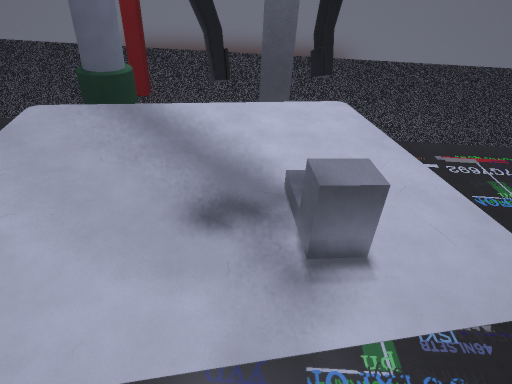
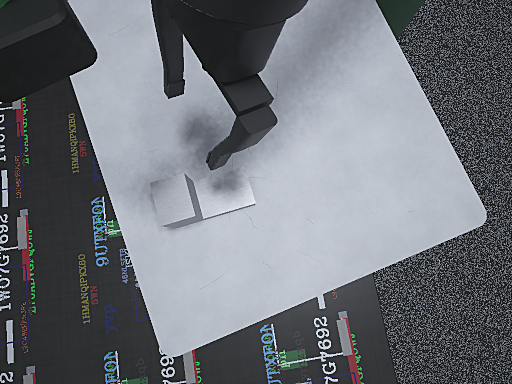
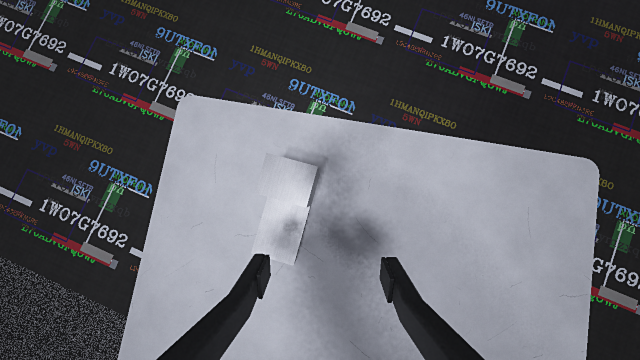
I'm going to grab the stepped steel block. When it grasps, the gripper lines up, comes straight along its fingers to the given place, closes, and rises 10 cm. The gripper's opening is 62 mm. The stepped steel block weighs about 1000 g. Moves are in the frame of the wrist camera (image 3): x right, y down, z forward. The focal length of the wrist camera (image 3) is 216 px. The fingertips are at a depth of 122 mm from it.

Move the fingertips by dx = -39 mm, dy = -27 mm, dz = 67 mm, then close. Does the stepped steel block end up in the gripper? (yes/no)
no
